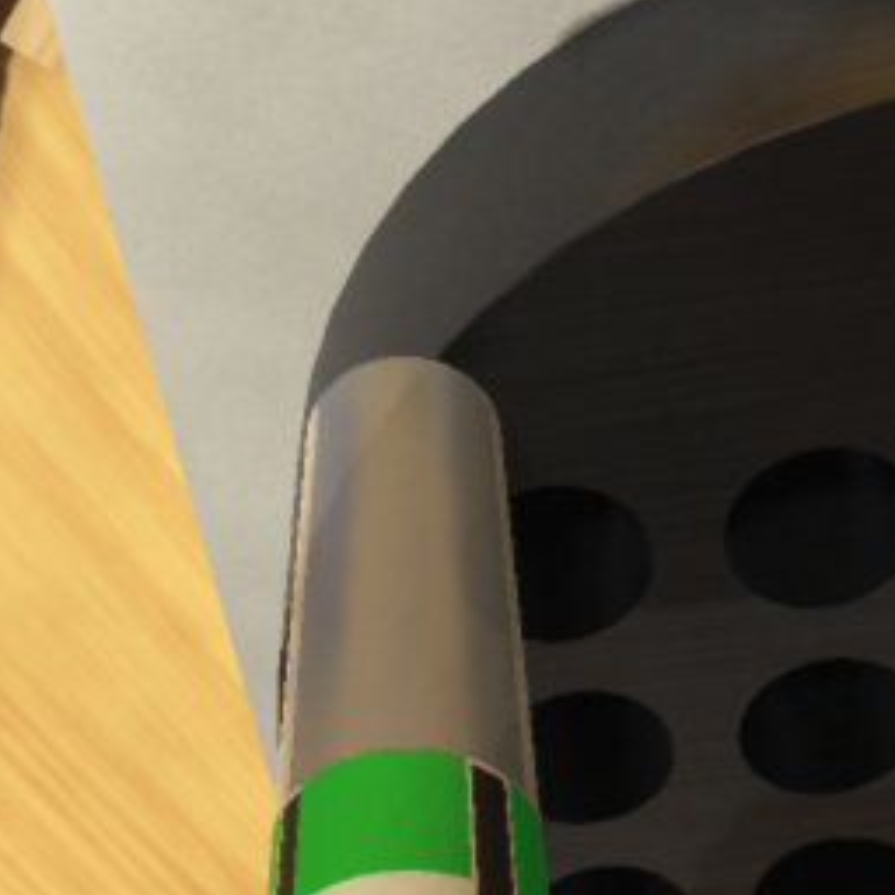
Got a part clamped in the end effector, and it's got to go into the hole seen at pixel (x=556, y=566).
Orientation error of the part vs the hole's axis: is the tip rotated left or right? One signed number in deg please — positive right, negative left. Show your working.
Tip at (403, 434)
50 mm back along its center line: (406, 816)
If it were straight, that would be at (406, 816)
The difference has a component of 0.0 px right
At about 14.13 px/mm, that's 0.0 / 14.13 = 0.0 mm
Its rear end leans asin(0.0 / 50) = 0° that way
Answer: 0
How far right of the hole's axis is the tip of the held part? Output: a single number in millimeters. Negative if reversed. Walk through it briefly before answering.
Tip at (403, 434), hole at (556, 566)
Gap along the axis ≈ 9.1 mm
Pushed straight in, it lands at (403, 386)
Its miss has a component of 137.5 px left
Scale that way ≈ 9.5 px/mm
Offset = 137.5 / 9.5 = 14.5 mm
Answer: -14.5
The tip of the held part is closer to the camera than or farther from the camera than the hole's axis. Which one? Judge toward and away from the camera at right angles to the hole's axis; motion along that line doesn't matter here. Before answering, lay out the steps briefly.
Tip at (403, 434), hole at (556, 566)
Gap along the axis ≈ 9.1 mm
Pushed straight in, it lands at (403, 386)
Its miss has a component of 191.1 px closer to the camera
Scale that way ≈ 7.84 px/mm
Offset = 191.1 / 7.84 = 24.4 mm
Answer: closer
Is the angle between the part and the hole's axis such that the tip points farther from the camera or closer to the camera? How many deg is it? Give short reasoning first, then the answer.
If it were straight, the part would be seen about 33° from end-on
It's seen about 33° from end-on
Its rear end leans 33 - 33 = 0°
Answer: 0°
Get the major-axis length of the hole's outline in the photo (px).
197 px
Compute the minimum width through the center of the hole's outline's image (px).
156 px
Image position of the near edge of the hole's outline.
(551, 485)
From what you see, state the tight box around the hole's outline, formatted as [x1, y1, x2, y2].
[457, 485, 654, 642]
